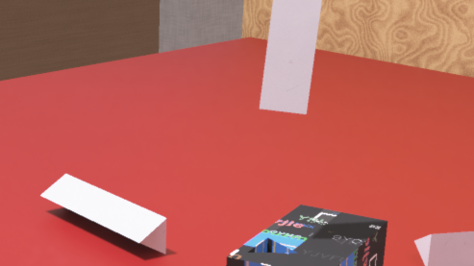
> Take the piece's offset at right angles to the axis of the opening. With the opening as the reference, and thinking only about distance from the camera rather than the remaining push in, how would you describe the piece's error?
Further from the camera than the target

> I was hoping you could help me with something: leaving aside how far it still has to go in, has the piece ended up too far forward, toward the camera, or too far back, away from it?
back

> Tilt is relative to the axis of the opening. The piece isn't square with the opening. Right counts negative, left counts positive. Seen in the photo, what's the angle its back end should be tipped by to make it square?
4°

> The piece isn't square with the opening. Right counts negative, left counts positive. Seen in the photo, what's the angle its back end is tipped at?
-4°

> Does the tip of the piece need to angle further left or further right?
Further right

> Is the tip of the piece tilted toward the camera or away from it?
toward
